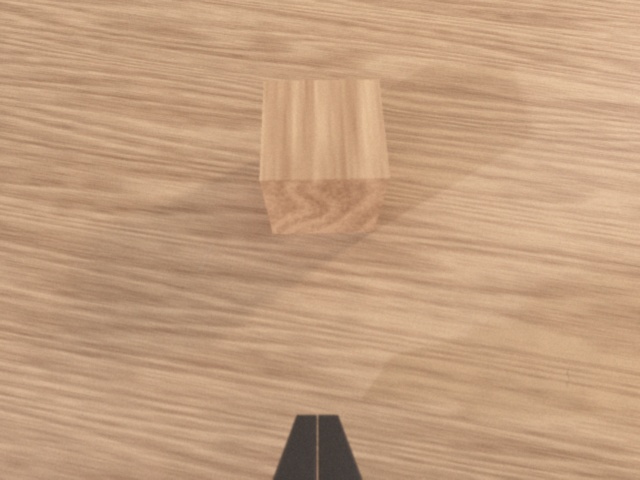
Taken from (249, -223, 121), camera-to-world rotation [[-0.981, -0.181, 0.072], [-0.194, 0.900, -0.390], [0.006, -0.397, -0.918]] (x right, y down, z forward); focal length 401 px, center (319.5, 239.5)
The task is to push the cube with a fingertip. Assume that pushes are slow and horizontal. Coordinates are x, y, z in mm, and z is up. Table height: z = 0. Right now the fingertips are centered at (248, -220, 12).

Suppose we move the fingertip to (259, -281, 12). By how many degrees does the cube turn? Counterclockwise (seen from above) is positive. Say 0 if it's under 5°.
0

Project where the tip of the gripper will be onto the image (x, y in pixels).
(321, 205)

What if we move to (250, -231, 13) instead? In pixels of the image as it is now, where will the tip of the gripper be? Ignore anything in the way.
(319, 377)

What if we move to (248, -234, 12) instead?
(328, 367)

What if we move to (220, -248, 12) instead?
(438, 335)
